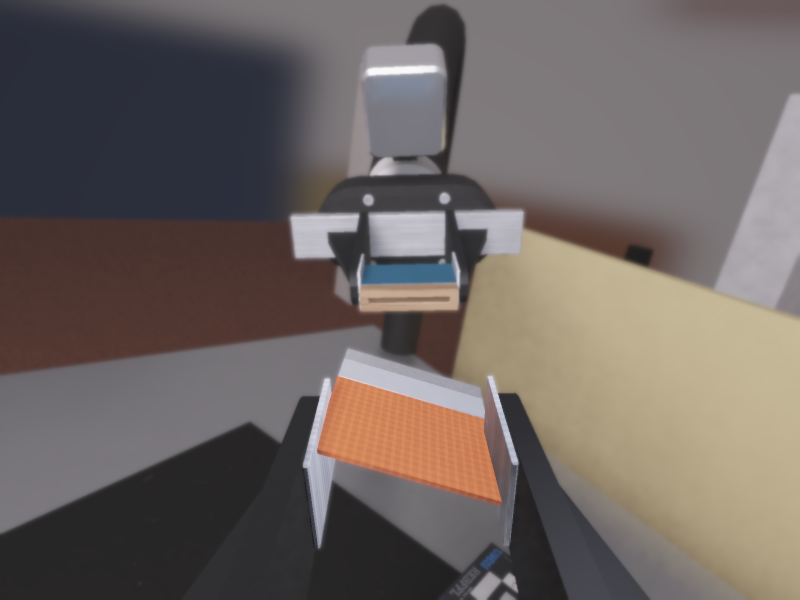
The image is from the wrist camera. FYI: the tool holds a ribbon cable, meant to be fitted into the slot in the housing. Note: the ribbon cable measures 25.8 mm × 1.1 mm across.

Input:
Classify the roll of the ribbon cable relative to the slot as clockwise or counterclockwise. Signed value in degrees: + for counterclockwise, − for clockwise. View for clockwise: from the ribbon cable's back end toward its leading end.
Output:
-18.1

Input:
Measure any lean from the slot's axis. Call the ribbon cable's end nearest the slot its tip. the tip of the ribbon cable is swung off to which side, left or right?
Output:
right

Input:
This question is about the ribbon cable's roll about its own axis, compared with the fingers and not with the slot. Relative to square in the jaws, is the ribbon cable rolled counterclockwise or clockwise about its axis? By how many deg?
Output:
clockwise, 18.2°

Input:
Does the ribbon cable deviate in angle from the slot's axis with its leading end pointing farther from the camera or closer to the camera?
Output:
farther

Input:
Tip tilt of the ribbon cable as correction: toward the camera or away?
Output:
As correction, the tip should be tilted 4.7° toward the camera.

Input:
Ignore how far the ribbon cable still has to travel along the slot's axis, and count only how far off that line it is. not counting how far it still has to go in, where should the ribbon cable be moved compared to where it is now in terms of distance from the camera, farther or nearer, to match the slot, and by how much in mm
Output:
farther, 16.9 mm
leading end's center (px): (413, 370)
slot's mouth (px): (409, 300)
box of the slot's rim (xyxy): [368, 297, 449, 303]
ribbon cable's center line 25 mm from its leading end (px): (408, 458)
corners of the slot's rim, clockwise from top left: (368, 298), (449, 297), (449, 302), (368, 303)
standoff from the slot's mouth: 67.1 mm
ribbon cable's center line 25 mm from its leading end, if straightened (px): (417, 469)
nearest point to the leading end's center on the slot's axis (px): (413, 441)
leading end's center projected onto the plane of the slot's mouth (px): (409, 251)
